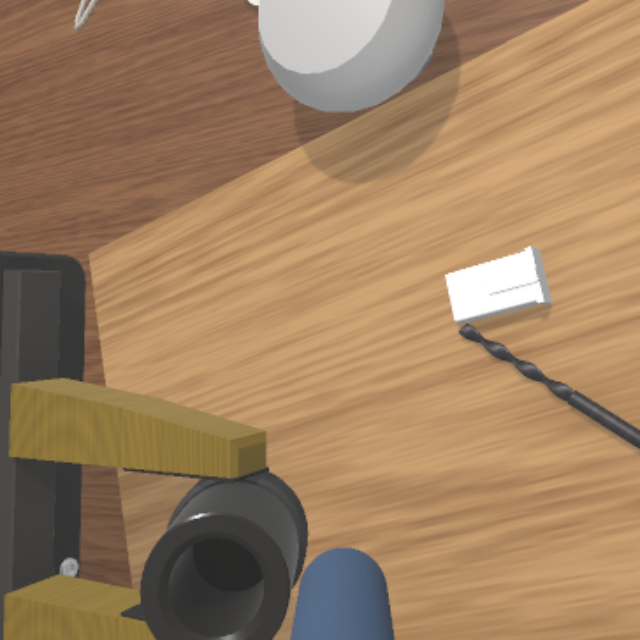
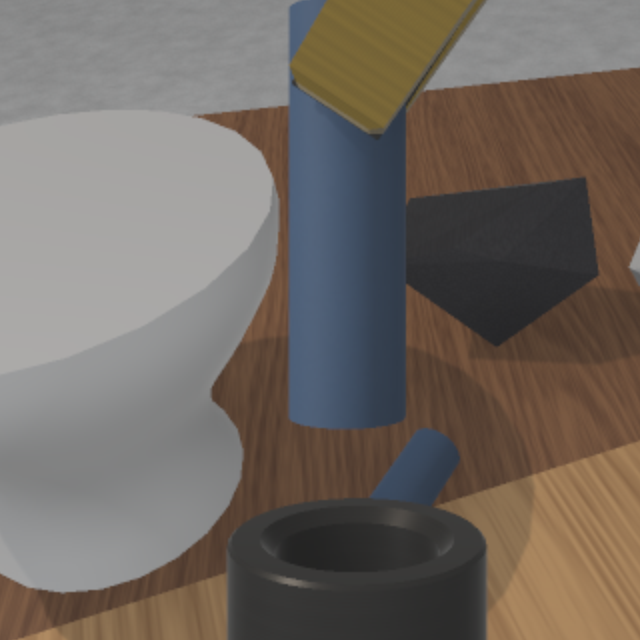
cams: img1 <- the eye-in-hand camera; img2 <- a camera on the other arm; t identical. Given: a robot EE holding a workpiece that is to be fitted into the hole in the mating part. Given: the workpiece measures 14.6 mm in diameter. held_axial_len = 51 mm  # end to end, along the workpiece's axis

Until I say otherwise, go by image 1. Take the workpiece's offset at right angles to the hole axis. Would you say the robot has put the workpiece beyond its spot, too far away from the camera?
No
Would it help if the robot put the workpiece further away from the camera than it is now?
Yes
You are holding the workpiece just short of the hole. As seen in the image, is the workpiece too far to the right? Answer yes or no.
Yes
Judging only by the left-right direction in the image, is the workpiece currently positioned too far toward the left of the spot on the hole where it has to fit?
No
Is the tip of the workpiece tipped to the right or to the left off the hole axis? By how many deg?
0°
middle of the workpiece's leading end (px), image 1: (343, 593)
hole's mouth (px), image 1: (215, 590)
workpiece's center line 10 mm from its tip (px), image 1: (342, 616)
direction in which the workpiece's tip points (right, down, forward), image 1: [-0.02, 0.11, 0.99]
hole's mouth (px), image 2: (357, 535)
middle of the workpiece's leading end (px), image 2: (347, 415)
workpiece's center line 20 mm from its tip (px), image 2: (347, 255)
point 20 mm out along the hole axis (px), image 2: (357, 336)
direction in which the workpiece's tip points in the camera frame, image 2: [0.00, 1.00, -0.02]
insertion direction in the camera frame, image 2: [0.00, 1.00, -0.02]
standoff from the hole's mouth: 7.3 mm
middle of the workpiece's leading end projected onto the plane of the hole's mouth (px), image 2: (347, 475)
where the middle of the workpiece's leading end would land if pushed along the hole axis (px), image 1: (343, 578)
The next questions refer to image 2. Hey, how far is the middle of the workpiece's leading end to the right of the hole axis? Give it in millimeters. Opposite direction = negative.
-1.1
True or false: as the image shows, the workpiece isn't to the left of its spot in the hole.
False
